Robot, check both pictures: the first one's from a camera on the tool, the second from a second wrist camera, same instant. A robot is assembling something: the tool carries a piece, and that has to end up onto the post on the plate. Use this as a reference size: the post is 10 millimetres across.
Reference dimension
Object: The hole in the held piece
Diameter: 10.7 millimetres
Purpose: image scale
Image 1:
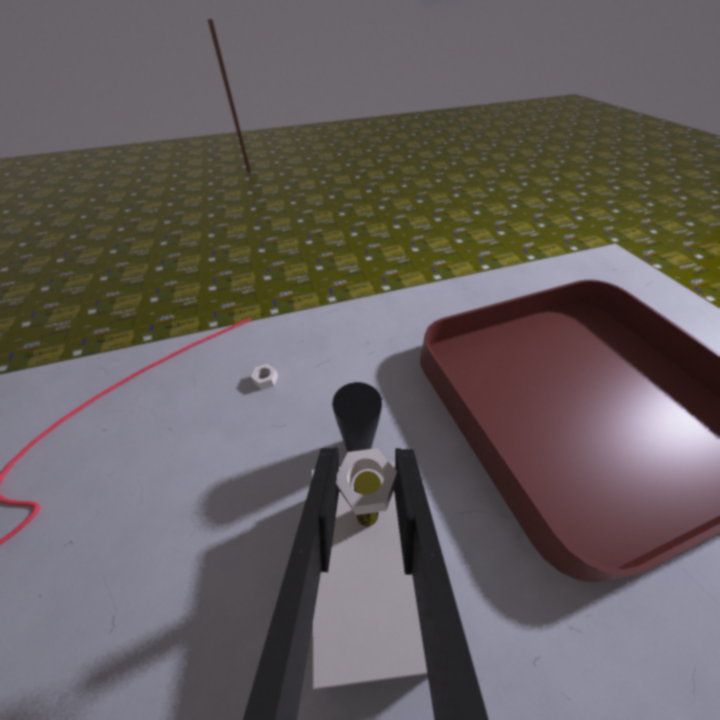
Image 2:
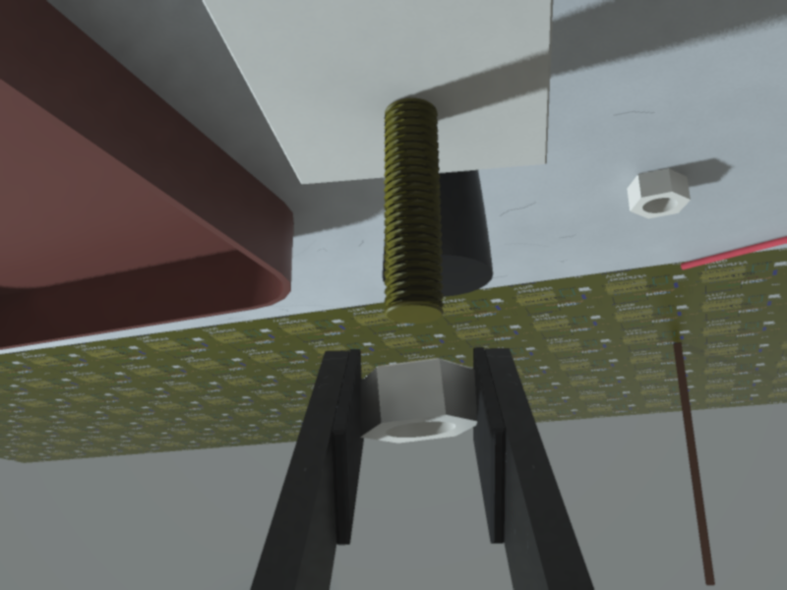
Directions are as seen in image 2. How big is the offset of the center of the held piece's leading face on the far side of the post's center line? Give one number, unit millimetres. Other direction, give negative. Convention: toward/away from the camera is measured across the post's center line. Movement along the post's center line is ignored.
-4.4
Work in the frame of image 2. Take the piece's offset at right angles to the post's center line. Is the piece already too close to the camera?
Yes
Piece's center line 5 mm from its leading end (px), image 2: (418, 407)
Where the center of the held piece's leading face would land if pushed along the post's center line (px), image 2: (413, 305)
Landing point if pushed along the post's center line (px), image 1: (367, 497)
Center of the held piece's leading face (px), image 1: (367, 485)
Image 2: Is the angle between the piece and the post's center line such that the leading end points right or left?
Left
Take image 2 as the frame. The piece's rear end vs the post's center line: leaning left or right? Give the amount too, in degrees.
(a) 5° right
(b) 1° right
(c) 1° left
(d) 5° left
a
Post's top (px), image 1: (367, 484)
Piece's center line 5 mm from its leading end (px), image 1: (366, 480)
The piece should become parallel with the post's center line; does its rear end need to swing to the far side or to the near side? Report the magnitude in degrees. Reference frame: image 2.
0°
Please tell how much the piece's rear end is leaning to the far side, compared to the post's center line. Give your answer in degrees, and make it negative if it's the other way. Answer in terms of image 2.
0
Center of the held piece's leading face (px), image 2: (414, 375)
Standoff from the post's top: 11.5 mm
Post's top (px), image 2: (414, 314)
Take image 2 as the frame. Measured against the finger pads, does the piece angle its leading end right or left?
Left
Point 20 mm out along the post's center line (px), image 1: (367, 461)
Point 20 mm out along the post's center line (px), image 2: (416, 435)
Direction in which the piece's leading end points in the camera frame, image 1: [0.11, 0.63, 0.77]
